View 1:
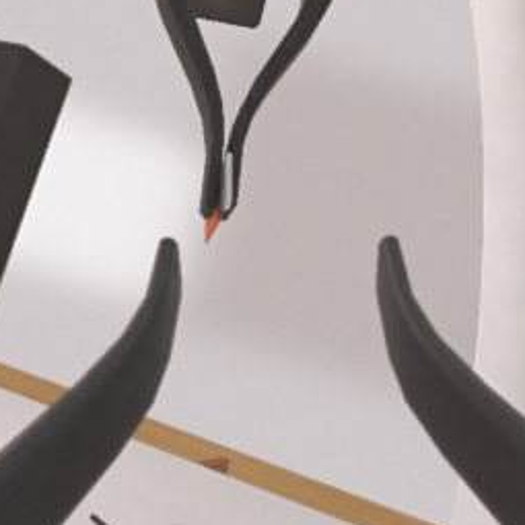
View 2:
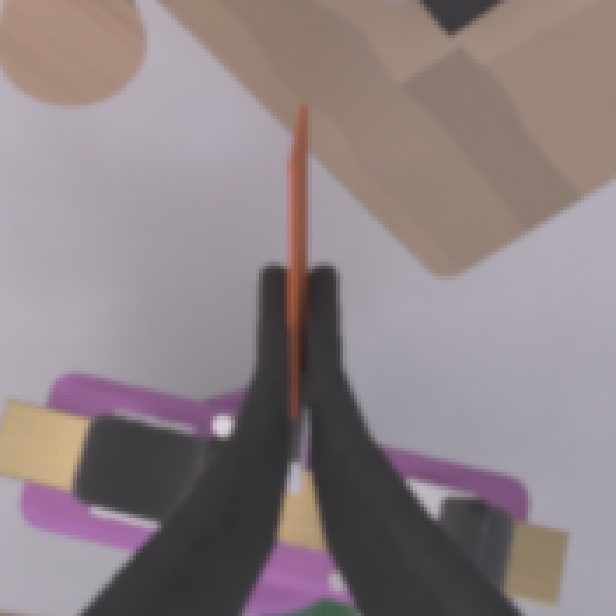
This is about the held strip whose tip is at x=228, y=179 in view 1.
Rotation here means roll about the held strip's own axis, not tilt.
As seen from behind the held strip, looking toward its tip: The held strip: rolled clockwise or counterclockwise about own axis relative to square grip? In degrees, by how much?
5 deg clockwise

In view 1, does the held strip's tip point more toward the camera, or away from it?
Toward

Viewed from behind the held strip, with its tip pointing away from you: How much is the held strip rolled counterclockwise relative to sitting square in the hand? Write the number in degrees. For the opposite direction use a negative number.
-5

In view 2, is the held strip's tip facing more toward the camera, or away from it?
Away
